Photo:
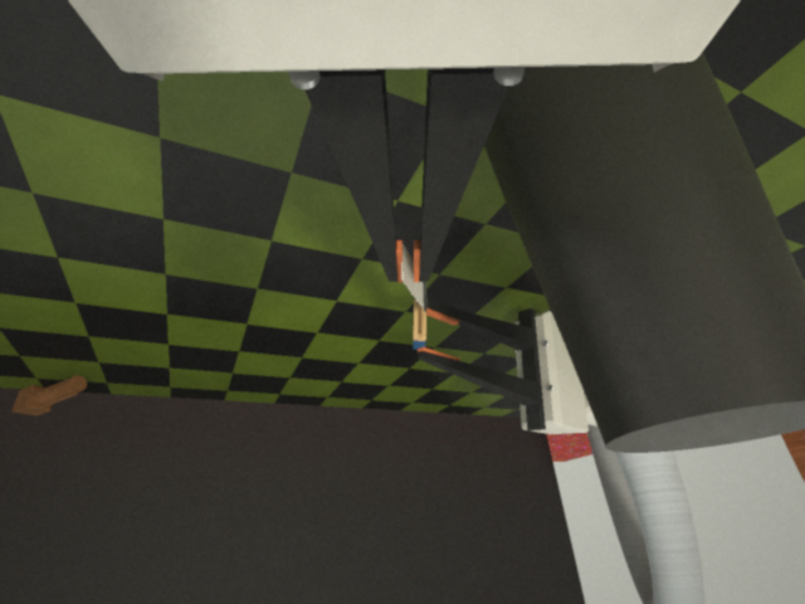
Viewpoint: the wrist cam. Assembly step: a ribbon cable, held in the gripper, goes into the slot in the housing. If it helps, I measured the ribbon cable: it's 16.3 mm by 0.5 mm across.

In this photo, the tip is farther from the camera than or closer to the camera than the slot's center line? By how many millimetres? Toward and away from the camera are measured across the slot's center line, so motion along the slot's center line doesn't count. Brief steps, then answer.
Tip at (426, 298), slot at (419, 318)
Gap along the axis ≈ 13.2 mm
Pushed straight in, it lands at (425, 307)
Its miss has a component of 11.0 px farther from the camera
Scale that way ≈ 1.69 px/mm
Offset = 11.0 / 1.69 = 6.5 mm
So: farther, 6.5 mm
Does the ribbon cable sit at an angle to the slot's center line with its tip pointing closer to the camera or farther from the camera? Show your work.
Tip at (426, 298)
50 mm back along its center line: (406, 267)
If it were straight, that would be at (430, 251)
The difference has a component of 16.2 px closer to the camera
At about 2.13 px/mm, that's 16.2 / 2.13 = 7.6 mm
Its back end leans asin(7.6 / 50) = 9° that way, so its tip points farther from the camera
So: farther
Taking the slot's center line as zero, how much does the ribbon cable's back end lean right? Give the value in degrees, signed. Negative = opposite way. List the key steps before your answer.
Tip at (426, 298)
50 mm back along its center line: (406, 267)
If it were straight, that would be at (430, 251)
The difference has a component of 22.7 px left
At about 2.4 px/mm, that's 22.7 / 2.4 = 9.5 mm
Its back end leans asin(9.5 / 50) = 11° that way, so its tip points right
So: -11
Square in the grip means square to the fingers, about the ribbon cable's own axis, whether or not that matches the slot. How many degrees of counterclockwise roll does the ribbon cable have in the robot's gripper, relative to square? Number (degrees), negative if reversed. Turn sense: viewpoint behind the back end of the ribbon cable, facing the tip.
1
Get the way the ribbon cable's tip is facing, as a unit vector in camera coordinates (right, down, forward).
[0.22, 0.25, 0.94]
